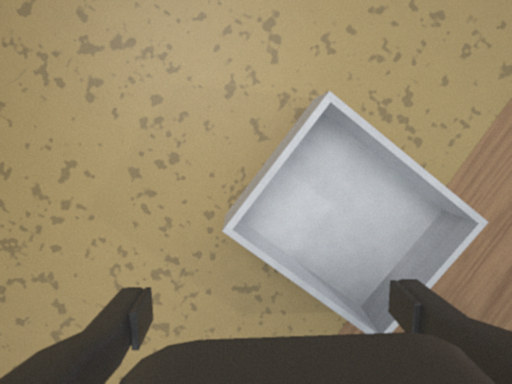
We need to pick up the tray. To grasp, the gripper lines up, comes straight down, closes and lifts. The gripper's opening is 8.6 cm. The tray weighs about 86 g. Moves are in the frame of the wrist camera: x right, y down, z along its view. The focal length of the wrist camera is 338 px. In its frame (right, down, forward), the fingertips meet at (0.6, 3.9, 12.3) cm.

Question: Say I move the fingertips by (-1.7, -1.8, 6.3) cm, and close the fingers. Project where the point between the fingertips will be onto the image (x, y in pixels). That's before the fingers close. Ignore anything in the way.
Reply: (236, 230)

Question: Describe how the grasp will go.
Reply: The fingers miss it, and close on air.
